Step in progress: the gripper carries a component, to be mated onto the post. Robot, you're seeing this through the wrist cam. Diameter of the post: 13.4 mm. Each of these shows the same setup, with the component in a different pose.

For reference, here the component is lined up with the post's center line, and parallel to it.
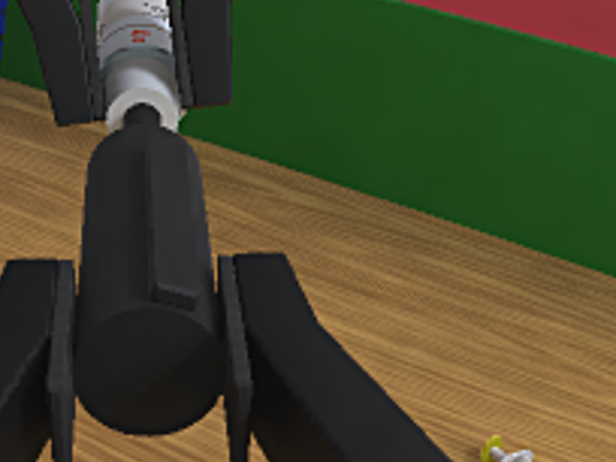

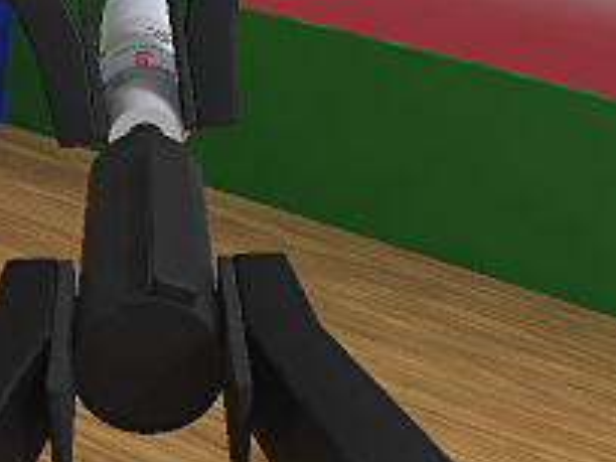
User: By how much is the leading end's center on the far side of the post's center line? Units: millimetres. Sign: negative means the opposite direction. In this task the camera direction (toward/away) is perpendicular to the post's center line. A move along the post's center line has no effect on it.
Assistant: 0.0
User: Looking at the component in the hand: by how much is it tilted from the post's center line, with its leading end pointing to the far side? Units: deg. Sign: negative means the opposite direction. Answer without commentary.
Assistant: -0.3
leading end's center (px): (145, 184)
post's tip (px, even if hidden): (145, 161)
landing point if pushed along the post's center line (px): (144, 161)
